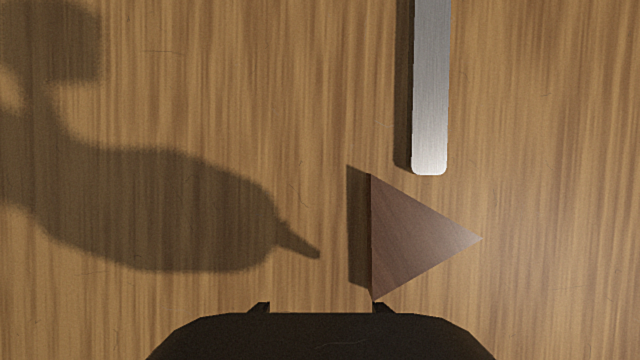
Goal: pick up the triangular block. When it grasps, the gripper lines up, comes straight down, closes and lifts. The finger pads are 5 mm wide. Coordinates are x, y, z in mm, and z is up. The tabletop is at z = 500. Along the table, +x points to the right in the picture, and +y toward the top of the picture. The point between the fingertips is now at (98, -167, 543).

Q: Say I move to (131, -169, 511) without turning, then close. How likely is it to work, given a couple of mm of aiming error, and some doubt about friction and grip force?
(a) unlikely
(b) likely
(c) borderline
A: c

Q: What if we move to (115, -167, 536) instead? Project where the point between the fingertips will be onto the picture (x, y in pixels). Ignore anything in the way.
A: (354, 300)

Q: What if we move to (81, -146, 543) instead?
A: (285, 262)
